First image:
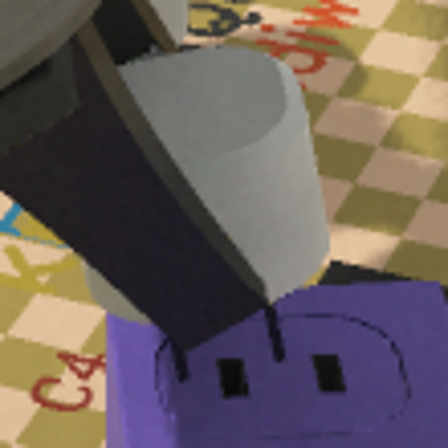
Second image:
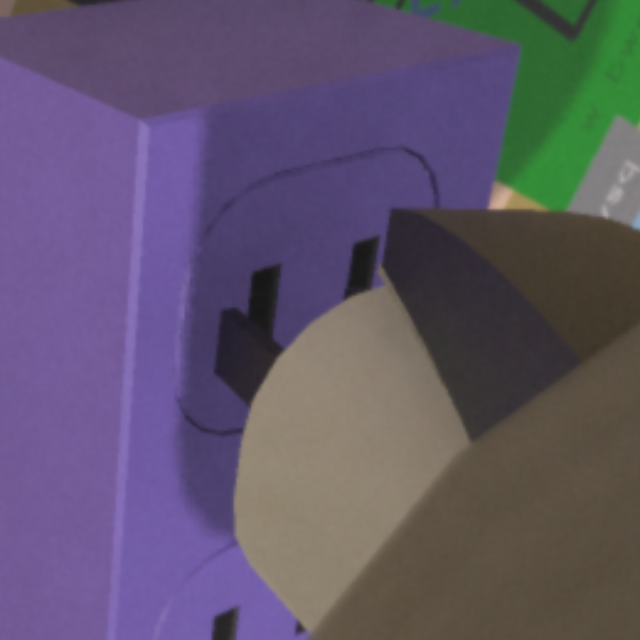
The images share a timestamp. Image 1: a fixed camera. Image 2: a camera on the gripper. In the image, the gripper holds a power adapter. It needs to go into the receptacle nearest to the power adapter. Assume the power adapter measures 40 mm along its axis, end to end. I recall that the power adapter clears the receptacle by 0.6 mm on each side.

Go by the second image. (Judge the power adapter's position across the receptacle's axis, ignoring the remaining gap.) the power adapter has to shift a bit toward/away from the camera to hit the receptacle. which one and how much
away, 5.5 mm
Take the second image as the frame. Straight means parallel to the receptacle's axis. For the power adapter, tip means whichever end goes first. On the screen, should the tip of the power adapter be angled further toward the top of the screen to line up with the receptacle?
No
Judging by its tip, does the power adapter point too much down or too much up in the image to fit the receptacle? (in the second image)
up
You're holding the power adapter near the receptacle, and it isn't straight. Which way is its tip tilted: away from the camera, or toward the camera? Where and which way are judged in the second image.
away
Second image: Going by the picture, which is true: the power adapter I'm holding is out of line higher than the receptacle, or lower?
lower
